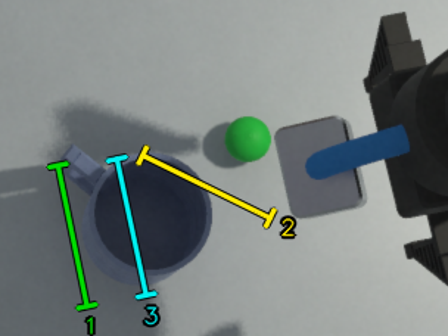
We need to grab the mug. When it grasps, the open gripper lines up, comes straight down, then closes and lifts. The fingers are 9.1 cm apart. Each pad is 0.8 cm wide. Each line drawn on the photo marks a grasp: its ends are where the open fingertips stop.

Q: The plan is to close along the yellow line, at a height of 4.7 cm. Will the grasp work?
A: No.
